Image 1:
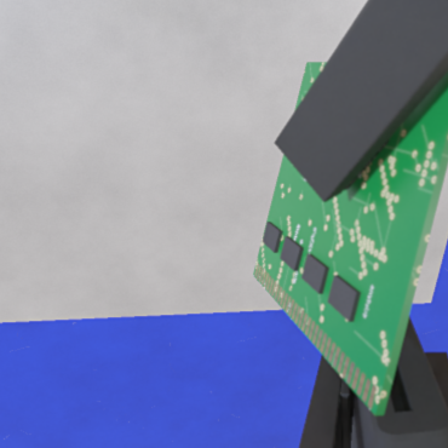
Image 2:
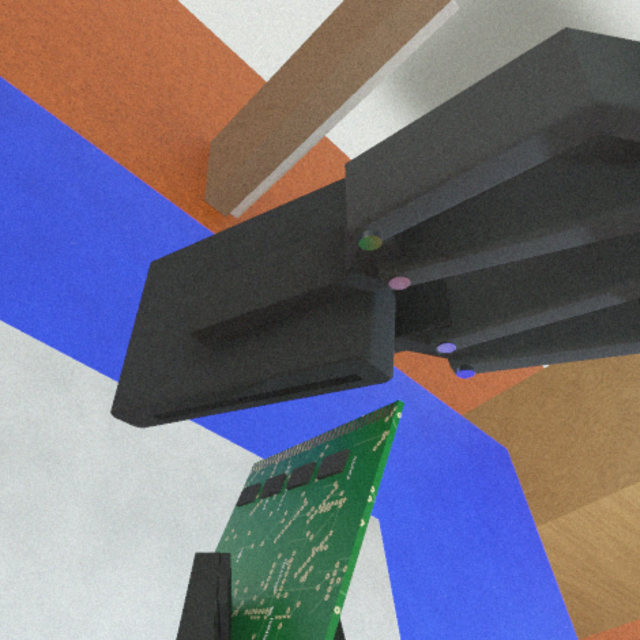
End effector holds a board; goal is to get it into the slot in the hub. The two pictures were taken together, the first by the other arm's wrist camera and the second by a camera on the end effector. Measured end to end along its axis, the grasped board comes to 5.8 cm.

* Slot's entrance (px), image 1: (379, 322)
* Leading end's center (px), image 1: (302, 328)
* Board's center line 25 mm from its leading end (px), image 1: (331, 214)
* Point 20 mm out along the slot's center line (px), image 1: (377, 241)
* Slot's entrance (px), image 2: (244, 400)
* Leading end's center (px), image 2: (317, 437)
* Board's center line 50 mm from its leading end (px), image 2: (241, 633)
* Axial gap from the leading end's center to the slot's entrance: 5.3 mm
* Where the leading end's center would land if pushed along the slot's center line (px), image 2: (319, 418)
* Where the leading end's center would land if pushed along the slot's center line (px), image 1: (303, 352)
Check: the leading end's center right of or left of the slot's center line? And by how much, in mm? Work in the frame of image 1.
Left, 17.1 mm
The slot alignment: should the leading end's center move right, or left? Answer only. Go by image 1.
Right
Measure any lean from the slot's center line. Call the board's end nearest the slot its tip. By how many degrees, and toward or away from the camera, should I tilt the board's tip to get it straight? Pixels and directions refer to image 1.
7 degrees, away from the camera.
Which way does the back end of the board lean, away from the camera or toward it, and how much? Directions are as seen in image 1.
Away from the camera, 7 degrees.
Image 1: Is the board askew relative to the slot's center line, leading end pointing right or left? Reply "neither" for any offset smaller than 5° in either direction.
Left
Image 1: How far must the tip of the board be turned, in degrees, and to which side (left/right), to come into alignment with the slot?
16 degrees, right
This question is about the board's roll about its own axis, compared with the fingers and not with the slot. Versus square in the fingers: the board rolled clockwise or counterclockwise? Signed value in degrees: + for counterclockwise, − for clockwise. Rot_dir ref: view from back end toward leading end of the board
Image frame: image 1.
-31
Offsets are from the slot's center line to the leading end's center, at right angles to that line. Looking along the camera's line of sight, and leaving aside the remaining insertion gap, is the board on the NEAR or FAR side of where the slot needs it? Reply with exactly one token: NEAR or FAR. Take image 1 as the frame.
NEAR
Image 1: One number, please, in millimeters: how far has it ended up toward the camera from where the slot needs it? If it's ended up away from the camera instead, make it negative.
+11.8 mm
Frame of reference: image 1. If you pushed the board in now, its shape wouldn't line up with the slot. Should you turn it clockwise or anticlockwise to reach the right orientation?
Turn it clockwise.
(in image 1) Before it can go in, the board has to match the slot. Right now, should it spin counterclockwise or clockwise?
clockwise
